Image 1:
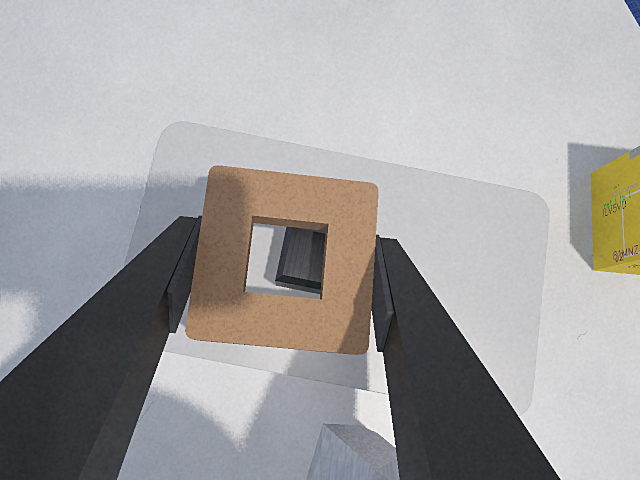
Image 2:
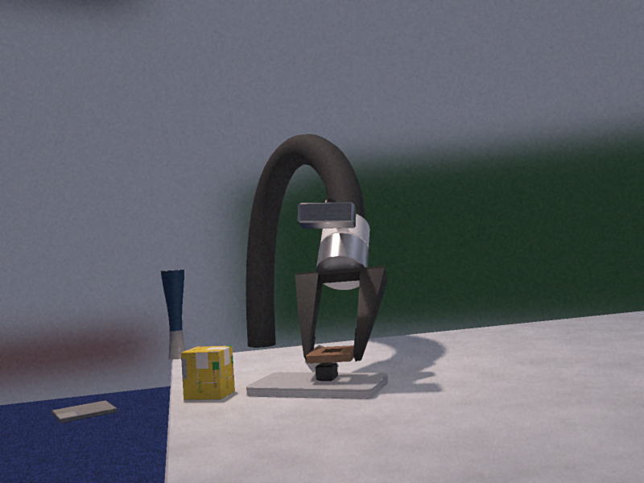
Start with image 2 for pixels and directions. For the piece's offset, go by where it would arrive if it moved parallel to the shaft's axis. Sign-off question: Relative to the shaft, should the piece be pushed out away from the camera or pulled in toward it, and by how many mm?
In toward the camera, 1.9 mm

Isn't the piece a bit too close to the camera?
No

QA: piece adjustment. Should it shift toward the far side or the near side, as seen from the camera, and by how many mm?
Near side, 1.9 mm

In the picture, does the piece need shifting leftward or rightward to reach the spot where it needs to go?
It needs shifting leftward.

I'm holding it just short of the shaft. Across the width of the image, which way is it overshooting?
To the right.
